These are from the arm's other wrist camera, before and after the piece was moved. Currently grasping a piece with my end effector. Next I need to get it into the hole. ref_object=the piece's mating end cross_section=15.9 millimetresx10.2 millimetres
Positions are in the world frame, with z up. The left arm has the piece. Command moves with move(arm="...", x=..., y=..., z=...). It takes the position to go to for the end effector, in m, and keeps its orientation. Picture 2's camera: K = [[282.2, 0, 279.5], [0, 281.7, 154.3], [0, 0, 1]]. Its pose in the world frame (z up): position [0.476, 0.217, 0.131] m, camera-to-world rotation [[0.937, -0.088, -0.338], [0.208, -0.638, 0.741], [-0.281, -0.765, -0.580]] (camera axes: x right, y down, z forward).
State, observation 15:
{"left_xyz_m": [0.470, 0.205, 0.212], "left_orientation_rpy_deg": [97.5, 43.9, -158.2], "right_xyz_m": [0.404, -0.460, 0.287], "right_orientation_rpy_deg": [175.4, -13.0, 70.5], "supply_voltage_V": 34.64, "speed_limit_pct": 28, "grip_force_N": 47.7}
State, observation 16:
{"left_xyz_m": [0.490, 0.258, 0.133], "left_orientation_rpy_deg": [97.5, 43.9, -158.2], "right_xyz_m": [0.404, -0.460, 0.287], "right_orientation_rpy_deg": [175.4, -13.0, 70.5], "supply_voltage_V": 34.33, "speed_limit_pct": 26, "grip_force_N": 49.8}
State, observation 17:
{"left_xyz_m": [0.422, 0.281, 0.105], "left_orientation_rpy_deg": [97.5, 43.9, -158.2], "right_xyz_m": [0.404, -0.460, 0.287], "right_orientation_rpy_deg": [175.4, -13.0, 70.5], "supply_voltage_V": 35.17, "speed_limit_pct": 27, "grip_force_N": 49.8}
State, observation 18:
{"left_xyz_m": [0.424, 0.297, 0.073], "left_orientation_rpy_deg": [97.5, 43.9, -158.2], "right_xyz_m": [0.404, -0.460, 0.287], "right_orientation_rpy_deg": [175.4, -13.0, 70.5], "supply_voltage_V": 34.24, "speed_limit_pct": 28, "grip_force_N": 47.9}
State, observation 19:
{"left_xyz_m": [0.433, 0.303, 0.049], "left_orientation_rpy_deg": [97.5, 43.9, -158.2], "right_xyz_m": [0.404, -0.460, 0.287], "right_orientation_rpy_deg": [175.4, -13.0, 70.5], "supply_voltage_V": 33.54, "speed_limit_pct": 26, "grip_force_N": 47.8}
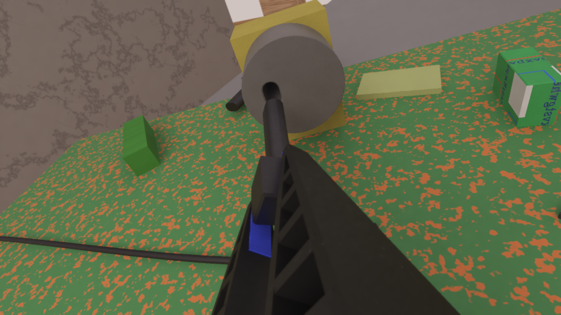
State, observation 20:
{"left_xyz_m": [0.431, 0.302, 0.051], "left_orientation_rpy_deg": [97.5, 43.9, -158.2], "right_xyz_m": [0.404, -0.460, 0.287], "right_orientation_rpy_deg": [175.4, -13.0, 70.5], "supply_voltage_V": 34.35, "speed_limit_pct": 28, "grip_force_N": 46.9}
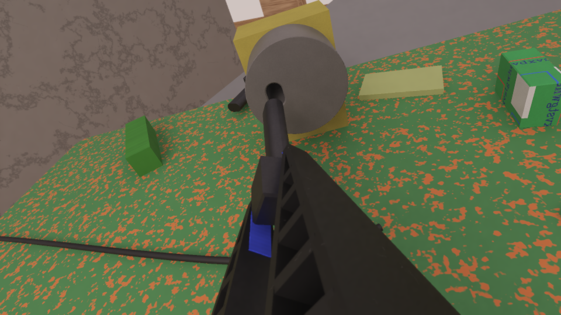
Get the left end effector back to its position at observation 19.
move(arm="left", x=0.433, y=0.303, z=0.049)

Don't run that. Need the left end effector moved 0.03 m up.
move(arm="left", x=0.431, y=0.302, z=0.081)
